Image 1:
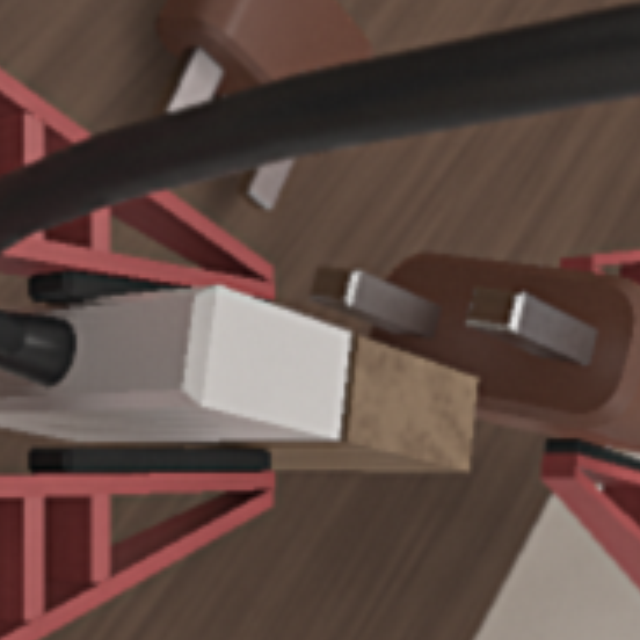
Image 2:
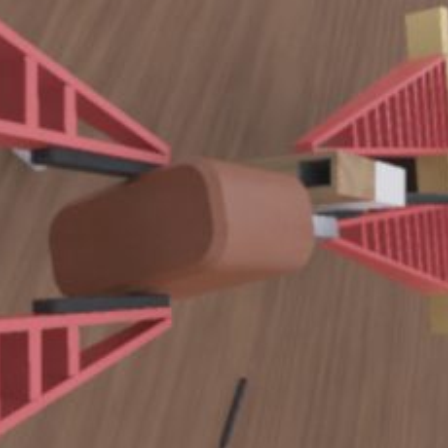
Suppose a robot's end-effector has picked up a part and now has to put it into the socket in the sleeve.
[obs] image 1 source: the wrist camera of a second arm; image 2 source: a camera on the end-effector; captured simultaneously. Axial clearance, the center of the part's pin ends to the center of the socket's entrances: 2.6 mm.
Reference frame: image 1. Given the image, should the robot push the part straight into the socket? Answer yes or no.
No. Roll the part 10.3° clockwise, as seen from its back end. Shift the part 15.0 mm down in the image. Then push it straight in.
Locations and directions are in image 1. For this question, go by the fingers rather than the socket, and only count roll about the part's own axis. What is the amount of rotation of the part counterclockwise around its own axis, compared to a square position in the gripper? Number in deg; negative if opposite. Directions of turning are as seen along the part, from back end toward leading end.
+10.3
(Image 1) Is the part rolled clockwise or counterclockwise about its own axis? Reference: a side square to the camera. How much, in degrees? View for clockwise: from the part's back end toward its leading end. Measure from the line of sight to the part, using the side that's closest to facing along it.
Clockwise, 11.7°
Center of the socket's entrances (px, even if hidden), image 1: (343, 426)
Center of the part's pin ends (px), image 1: (407, 295)
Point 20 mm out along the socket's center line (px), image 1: (461, 457)
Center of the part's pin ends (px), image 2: (282, 243)
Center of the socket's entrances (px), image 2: (271, 178)
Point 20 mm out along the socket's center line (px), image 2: (207, 165)
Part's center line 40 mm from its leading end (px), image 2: (126, 234)
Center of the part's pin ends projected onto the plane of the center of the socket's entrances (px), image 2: (289, 243)
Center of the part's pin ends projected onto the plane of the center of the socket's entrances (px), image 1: (391, 288)
